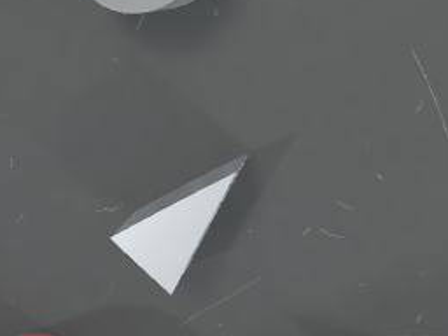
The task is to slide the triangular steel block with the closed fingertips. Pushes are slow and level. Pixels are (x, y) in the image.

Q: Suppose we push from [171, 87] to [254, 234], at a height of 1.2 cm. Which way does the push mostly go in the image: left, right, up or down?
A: down

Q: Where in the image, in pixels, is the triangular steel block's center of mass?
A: [179, 223]

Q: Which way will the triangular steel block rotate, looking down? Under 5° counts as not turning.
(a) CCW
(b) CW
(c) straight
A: b
